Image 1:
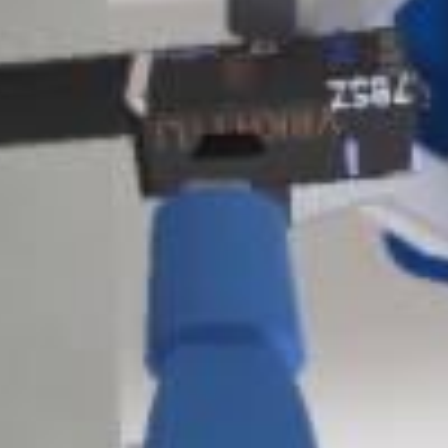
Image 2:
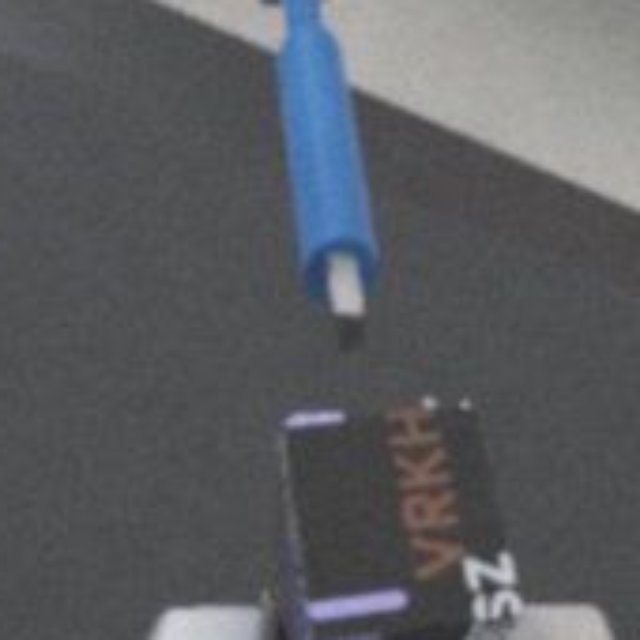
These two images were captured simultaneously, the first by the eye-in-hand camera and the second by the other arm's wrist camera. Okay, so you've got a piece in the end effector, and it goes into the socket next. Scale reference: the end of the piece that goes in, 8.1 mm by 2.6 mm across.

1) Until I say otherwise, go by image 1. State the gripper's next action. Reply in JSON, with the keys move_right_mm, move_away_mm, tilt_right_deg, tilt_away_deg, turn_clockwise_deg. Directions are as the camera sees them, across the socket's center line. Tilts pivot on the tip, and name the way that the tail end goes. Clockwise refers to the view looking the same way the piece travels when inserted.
{"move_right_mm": 0.9, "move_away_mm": 3.2, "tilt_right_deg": -3, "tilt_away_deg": 2, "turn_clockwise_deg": -7}
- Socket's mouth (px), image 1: [228, 146]
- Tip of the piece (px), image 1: [217, 192]
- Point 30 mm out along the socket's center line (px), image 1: [222, 276]
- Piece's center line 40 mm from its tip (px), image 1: [228, 415]
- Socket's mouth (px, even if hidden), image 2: [347, 522]
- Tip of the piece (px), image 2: [350, 331]
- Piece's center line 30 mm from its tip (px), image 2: [313, 81]
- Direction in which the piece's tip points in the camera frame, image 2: [0.16, 0.87, -0.47]
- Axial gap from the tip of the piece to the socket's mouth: 18.6 mm
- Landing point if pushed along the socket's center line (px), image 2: [385, 518]
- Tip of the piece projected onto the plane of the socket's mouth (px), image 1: [221, 119]
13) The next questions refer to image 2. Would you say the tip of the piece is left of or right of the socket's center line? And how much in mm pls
Right, 3.2 mm
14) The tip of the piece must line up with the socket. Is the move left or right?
Left
